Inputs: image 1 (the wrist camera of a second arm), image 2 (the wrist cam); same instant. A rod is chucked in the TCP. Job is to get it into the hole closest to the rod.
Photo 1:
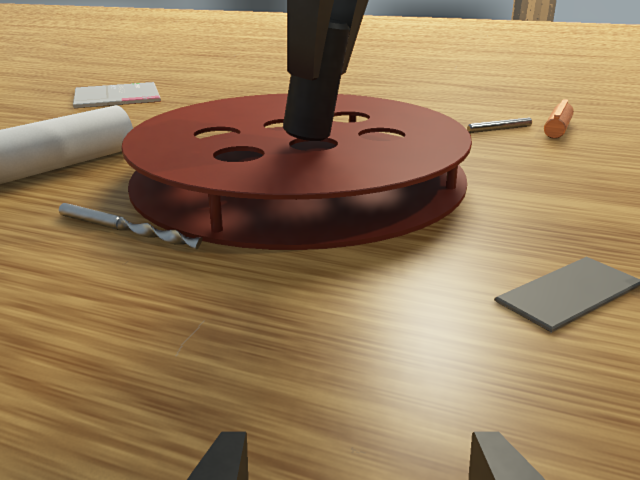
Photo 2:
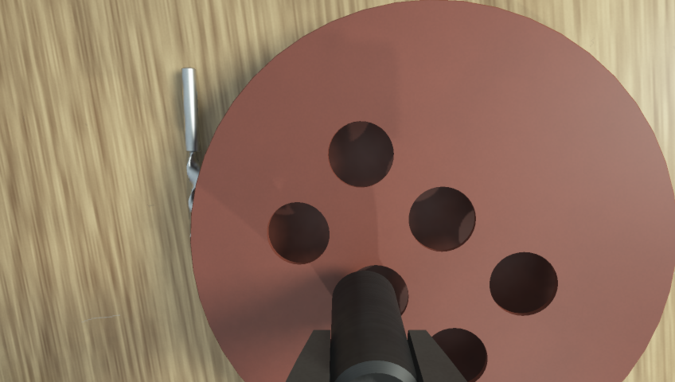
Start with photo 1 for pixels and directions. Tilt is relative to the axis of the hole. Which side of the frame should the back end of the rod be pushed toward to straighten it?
Left
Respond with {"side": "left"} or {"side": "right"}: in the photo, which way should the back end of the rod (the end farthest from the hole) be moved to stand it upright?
{"side": "left"}
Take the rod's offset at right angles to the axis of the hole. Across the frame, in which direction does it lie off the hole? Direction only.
left
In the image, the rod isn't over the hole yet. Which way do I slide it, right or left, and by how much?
Right, 4 mm
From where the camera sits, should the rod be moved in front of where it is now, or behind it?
behind
